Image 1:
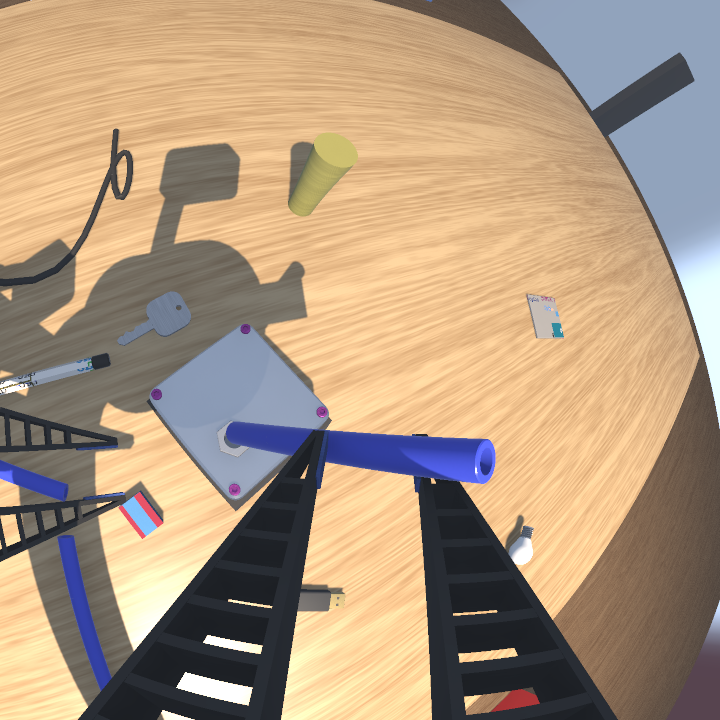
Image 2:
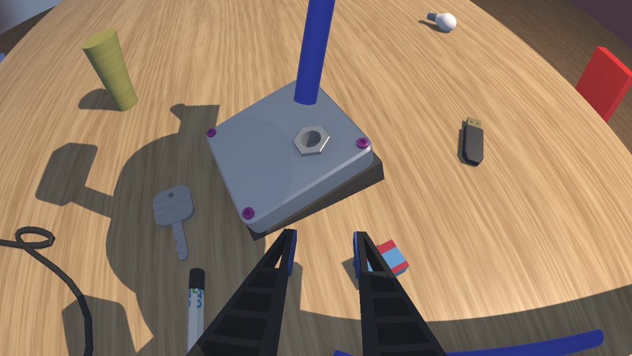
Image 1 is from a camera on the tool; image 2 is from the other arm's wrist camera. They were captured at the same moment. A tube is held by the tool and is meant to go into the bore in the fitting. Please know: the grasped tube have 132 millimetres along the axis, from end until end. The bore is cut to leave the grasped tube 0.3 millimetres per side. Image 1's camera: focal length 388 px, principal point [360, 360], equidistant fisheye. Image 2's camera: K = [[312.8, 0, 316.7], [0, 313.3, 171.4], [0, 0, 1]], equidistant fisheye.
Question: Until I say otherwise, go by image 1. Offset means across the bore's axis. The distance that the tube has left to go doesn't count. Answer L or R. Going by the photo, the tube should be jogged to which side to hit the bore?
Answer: L

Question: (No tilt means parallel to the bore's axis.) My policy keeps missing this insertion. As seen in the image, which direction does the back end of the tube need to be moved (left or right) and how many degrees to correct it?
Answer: Left, 29 degrees

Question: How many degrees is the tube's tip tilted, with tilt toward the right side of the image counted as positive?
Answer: -29°

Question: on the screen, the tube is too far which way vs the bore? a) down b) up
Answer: a

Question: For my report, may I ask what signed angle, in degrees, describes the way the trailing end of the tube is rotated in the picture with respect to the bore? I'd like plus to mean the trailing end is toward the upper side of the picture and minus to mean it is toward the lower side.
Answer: -13°

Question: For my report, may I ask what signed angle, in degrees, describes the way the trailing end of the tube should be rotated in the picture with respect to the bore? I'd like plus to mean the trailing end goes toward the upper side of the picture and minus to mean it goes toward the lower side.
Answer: +13°
